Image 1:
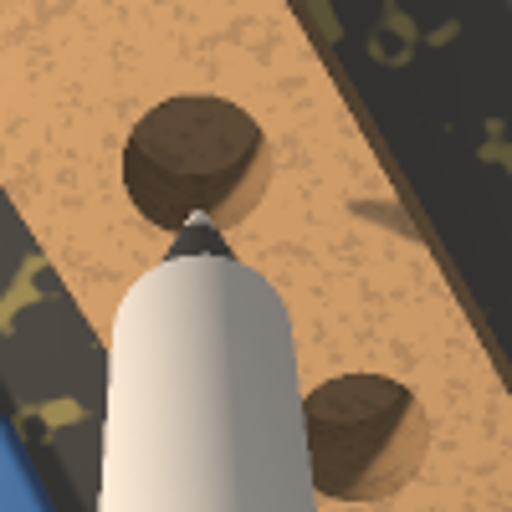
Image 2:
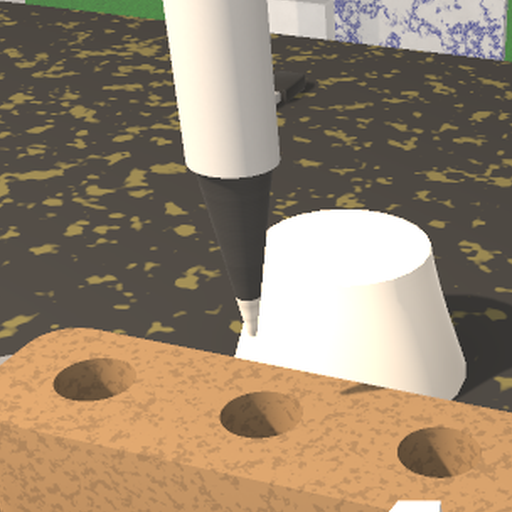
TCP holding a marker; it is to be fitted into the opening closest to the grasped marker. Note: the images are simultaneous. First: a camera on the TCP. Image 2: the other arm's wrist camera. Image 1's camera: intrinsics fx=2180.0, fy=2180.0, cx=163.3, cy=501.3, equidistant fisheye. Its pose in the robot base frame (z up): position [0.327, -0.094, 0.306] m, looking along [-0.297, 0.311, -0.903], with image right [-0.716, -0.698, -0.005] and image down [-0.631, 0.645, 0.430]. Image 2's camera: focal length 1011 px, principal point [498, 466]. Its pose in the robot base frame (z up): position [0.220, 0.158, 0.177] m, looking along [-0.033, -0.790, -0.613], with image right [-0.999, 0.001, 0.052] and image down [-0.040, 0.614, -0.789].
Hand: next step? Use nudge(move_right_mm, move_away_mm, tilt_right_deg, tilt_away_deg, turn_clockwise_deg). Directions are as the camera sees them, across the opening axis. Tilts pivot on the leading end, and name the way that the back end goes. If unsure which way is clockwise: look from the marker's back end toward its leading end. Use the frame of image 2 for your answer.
nudge(0.0, 0.0, 0, 0, 0)

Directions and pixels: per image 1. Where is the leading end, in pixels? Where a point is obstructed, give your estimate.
[198, 217]

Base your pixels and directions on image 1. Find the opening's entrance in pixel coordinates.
[196, 166]

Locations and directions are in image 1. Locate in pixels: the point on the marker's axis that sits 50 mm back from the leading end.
[203, 376]

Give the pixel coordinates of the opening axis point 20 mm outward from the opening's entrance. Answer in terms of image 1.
[198, 214]

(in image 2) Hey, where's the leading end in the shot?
[252, 334]

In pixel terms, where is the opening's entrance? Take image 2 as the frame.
[261, 414]

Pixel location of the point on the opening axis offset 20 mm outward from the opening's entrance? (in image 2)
[253, 340]

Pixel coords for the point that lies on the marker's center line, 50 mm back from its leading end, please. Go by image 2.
[227, 109]

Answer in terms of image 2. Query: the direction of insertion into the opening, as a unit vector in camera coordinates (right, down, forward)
[-0.05, 0.79, 0.61]

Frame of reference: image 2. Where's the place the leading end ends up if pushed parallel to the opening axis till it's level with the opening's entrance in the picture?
[261, 414]

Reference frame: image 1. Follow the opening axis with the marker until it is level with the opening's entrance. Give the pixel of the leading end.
[196, 166]
